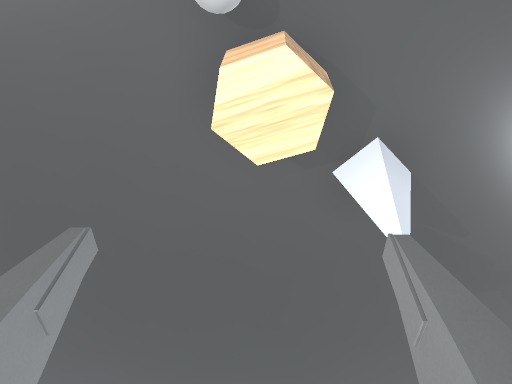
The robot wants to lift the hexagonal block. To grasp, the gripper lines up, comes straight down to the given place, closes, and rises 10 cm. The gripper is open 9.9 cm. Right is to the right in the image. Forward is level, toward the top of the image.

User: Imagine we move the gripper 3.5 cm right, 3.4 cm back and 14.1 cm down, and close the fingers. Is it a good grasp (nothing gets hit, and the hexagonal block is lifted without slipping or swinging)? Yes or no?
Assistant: No

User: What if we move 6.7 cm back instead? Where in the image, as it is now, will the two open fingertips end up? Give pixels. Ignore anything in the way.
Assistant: (131, 352) and (355, 359)

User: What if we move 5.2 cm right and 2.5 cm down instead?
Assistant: (248, 199) and (503, 204)

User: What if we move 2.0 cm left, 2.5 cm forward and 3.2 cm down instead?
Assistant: (59, 132) and (321, 135)

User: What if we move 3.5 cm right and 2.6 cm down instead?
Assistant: (208, 196) and (459, 201)
